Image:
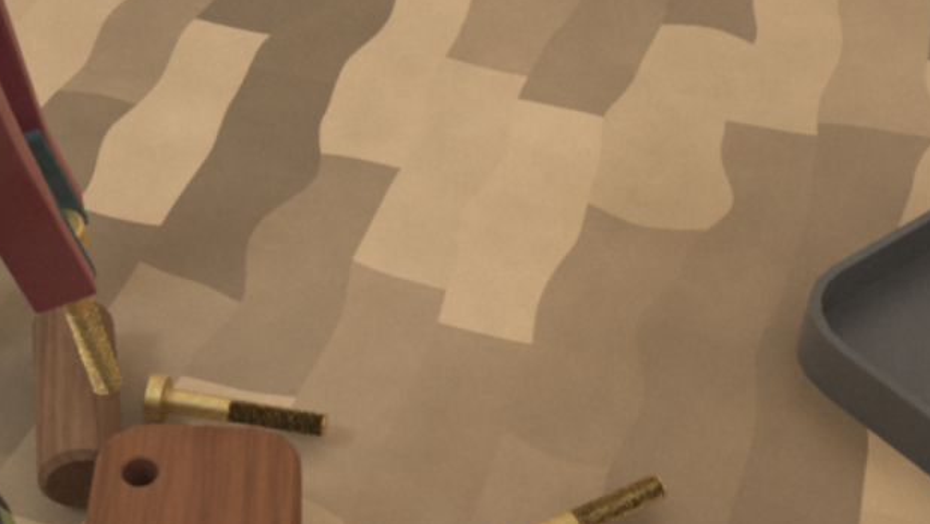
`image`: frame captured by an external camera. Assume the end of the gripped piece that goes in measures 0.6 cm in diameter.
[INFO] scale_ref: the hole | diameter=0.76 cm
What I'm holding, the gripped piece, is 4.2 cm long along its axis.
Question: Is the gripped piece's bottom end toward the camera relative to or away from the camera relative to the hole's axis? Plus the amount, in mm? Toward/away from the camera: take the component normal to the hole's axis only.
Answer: Away, 6.5 mm
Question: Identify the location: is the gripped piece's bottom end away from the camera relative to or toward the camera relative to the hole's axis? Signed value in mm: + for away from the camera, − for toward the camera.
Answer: +6.5
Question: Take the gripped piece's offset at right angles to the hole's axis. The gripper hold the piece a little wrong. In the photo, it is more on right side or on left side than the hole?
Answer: Left side
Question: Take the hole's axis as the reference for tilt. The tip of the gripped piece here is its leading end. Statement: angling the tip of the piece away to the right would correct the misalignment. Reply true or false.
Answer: false
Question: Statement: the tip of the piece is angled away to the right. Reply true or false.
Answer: true
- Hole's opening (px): (139, 471)
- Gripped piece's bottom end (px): (107, 384)
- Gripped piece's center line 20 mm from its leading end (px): (82, 314)
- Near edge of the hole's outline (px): (141, 485)
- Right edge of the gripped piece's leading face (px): (121, 381)
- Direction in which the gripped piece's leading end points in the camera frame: [0.18, 0.66, 0.72]
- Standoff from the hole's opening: 19.6 mm
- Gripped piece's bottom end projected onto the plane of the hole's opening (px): (115, 449)
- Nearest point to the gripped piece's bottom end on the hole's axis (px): (132, 405)
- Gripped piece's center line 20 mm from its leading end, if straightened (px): (98, 311)
